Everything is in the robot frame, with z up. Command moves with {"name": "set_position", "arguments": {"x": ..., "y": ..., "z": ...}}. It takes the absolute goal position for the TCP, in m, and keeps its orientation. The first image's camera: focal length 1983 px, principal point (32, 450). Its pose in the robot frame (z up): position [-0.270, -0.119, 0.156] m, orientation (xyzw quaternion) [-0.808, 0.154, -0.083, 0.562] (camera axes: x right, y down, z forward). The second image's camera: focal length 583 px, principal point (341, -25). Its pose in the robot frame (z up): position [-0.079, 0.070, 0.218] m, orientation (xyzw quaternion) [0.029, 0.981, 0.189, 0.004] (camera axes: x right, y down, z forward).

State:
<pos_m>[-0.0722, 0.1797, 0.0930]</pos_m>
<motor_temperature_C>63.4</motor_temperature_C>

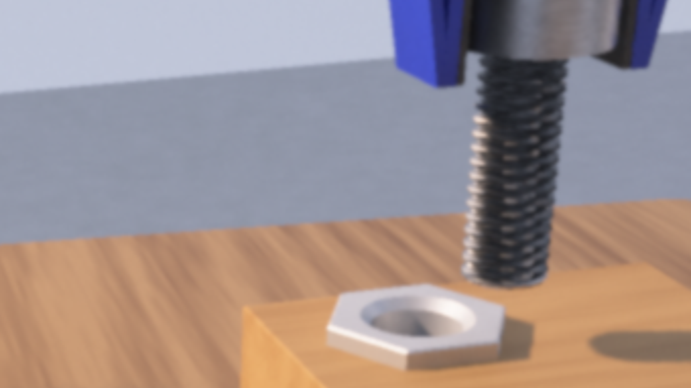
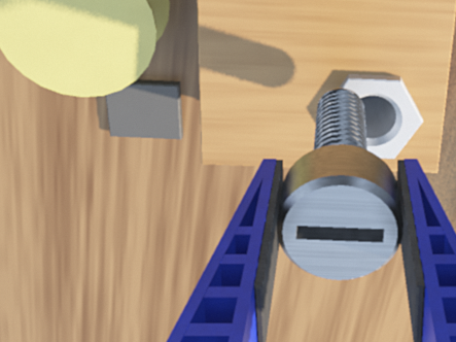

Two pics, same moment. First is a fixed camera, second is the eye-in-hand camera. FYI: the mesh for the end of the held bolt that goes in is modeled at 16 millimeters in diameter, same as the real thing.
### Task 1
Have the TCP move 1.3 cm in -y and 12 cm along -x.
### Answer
{"name": "set_position", "arguments": {"x": -0.1922, "y": 0.1667, "z": 0.0930}}
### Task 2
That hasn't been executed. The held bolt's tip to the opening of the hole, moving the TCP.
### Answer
{"name": "set_position", "arguments": {"x": -0.0827, "y": 0.1919, "z": 0.0835}}
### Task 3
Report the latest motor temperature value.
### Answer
63.4 C
